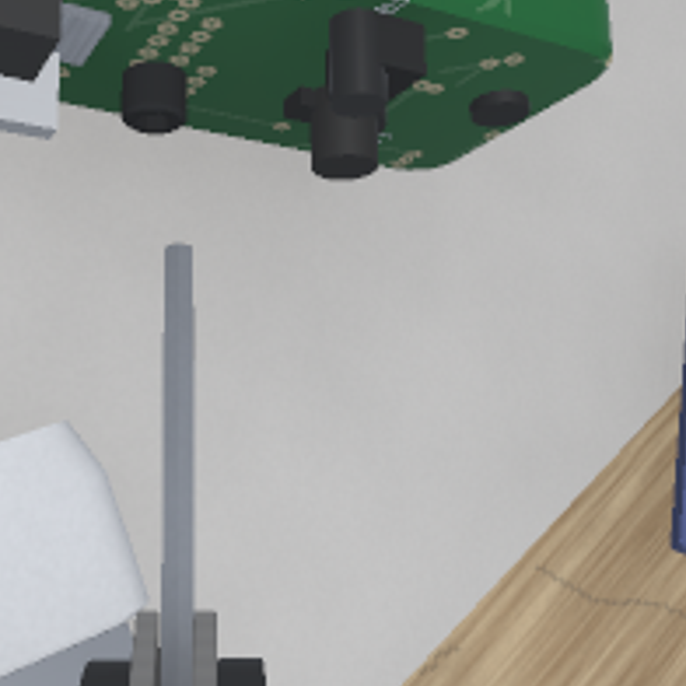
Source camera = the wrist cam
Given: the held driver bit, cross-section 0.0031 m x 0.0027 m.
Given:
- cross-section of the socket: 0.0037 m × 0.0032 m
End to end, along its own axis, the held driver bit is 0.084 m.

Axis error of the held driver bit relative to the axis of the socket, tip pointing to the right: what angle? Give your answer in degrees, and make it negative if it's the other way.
0
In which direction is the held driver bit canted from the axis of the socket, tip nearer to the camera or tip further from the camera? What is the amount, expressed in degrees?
10° further
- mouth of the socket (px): [154, 122]
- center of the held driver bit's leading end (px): [178, 249]
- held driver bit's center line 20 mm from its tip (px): [178, 454]
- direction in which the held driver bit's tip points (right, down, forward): [-0.01, -0.92, 0.38]
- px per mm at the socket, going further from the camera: 4.5
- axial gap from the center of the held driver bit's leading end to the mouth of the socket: 12.4 mm
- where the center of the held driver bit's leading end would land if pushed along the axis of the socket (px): [179, 126]
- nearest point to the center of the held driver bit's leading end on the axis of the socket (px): [152, 245]
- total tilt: 10°
